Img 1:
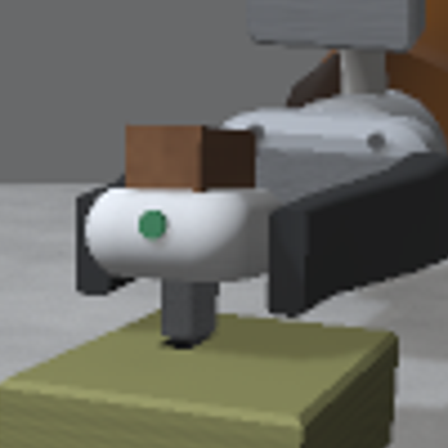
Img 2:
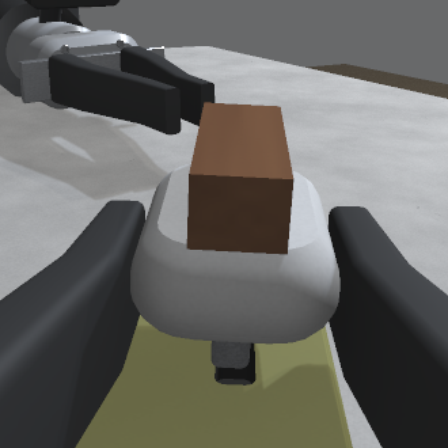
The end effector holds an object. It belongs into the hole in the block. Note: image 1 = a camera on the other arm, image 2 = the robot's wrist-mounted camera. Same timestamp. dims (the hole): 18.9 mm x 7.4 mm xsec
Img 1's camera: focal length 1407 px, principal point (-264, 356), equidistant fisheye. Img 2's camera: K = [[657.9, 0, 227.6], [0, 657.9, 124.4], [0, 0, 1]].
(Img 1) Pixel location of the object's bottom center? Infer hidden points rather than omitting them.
(189, 333)

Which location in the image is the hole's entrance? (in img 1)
(187, 339)

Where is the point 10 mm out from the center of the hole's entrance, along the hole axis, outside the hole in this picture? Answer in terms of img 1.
(189, 291)

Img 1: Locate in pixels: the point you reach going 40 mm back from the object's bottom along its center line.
(194, 135)

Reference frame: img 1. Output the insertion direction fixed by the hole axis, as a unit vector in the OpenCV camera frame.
[0.03, 0.98, 0.21]

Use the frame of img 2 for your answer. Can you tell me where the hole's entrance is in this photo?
(235, 353)

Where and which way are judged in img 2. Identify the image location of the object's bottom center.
(230, 337)

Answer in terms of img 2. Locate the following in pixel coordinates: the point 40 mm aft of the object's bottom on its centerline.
(241, 143)

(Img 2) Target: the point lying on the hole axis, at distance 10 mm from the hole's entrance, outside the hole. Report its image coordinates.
(237, 306)

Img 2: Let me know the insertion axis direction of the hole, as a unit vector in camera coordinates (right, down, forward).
[-0.03, 0.97, 0.24]

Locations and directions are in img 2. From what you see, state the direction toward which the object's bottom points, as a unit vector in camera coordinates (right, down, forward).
[-0.05, 0.95, 0.31]

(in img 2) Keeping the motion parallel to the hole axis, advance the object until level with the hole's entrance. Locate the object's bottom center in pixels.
(230, 346)

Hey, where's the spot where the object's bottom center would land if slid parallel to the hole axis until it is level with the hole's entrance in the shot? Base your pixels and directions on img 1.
(188, 342)

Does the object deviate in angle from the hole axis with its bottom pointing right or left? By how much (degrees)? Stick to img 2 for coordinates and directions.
Left, 1°

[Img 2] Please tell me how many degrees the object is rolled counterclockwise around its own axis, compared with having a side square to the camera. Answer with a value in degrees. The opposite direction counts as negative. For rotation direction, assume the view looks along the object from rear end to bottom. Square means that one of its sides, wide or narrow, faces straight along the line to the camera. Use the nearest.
1

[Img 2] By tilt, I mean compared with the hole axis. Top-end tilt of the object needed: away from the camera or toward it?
The top end needs tilting 4° away from the camera.

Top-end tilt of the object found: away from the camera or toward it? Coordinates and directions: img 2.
The top end is tilted 4° toward the camera.

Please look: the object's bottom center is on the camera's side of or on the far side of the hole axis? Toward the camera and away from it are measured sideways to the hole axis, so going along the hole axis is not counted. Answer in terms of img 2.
Far side

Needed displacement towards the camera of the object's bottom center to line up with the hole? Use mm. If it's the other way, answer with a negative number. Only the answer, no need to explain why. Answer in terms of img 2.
2.3

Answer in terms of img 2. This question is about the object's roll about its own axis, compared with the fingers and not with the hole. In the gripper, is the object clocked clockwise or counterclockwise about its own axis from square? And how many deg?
0°

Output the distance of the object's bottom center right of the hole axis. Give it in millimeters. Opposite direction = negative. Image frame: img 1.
0.2

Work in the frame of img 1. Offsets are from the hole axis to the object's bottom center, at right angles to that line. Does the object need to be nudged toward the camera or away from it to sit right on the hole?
Away from it

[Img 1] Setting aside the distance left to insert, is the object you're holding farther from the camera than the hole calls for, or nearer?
Nearer

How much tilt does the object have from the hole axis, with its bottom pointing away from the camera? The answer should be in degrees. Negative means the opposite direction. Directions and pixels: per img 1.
-4

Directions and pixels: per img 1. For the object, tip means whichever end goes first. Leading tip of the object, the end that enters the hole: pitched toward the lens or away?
Toward the lens
